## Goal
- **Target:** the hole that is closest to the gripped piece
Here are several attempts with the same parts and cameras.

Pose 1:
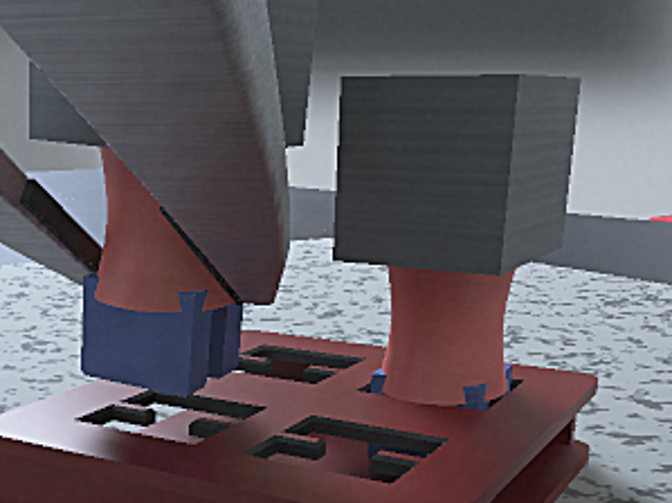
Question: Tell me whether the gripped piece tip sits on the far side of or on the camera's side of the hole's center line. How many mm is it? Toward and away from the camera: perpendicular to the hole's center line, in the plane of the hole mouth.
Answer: 2.6 mm to the far side
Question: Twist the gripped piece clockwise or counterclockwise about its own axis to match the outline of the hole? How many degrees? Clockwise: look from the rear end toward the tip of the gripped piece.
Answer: 6° clockwise

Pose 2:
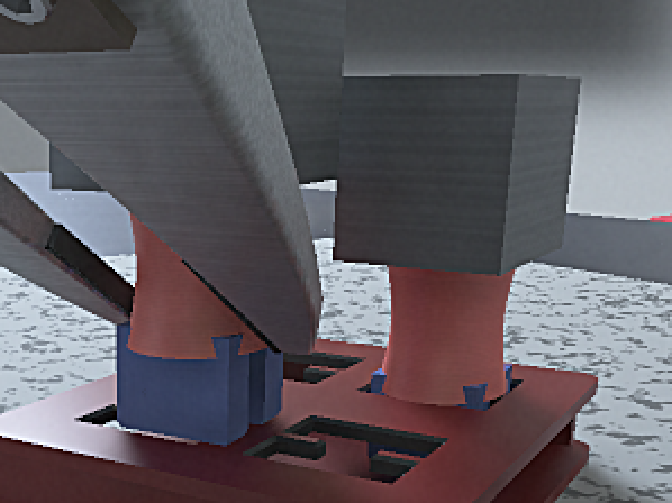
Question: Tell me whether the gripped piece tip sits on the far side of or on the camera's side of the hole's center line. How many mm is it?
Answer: 5.9 mm to the camera's side
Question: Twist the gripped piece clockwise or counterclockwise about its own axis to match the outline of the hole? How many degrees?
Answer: 3° clockwise

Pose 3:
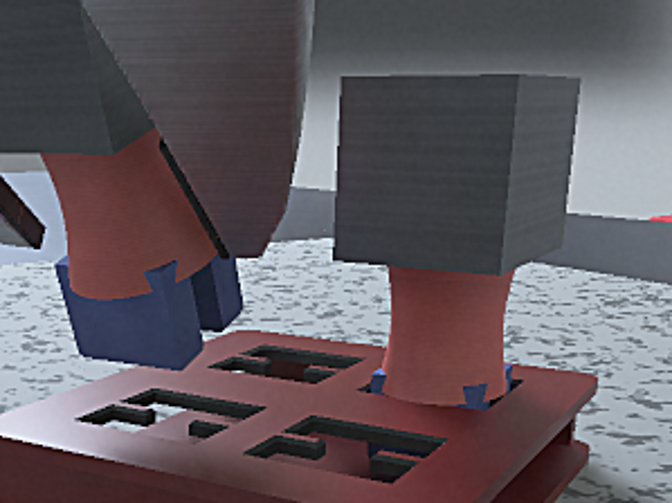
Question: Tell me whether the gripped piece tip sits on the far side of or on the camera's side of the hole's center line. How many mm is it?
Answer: 2.4 mm to the camera's side
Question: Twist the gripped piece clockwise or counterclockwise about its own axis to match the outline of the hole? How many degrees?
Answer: 1° counterclockwise
